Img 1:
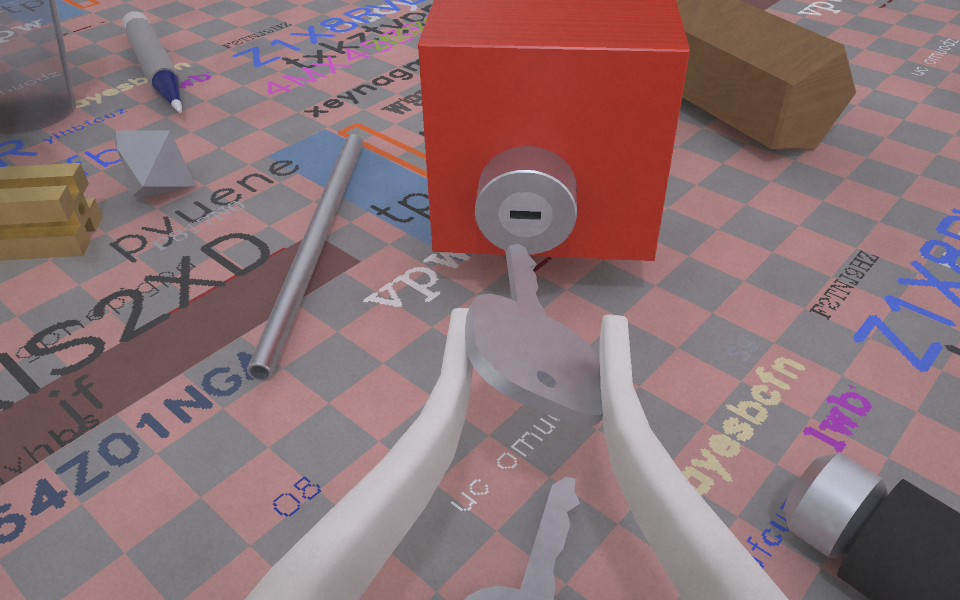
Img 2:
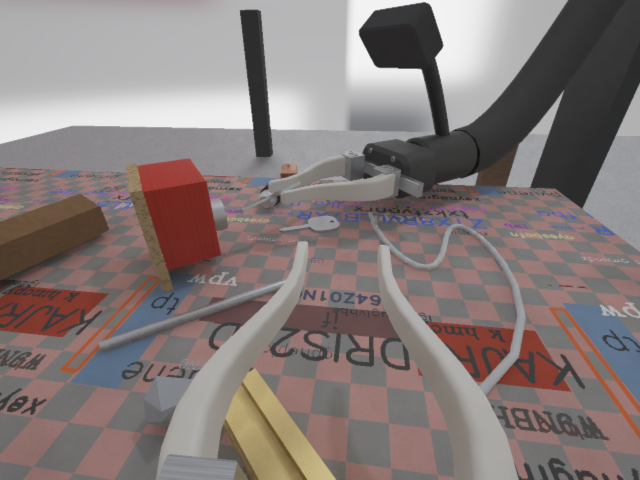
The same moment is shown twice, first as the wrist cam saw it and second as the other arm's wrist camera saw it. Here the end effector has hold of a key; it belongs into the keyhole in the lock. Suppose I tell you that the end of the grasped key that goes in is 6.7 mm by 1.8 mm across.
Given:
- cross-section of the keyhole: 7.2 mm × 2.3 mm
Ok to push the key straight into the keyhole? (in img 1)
No. Tilt the key's tail end 6.5 degrees to the left and 10.3 degrees further from the camera, pivoting on its tip. Roll it 29.7 degrees anticlockwise, as seen from its tail end. Move the key 0.7 mm to the right and 1.4 mm nearer to the camera. Then push it straight in.
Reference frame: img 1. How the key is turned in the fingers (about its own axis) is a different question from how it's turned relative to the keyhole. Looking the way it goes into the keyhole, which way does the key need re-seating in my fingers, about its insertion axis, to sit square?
Counterclockwise
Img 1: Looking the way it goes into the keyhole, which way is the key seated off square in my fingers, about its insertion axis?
Clockwise
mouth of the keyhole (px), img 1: [525, 215]
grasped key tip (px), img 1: [519, 248]
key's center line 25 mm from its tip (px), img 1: [529, 306]
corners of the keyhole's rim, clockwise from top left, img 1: [510, 210], [541, 211], [540, 219], [510, 218]
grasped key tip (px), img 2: [238, 212]
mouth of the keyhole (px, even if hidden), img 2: [223, 213]
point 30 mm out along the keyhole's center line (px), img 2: [260, 205]
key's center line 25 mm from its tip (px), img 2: [265, 199]
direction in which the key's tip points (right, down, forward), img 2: [-0.79, 0.45, -0.41]
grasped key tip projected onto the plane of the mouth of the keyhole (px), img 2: [223, 215]
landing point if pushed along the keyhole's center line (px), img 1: [522, 219]
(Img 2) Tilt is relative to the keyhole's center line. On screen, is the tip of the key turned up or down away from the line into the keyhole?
down
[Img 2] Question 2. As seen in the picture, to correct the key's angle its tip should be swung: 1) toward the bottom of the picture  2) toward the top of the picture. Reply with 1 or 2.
2
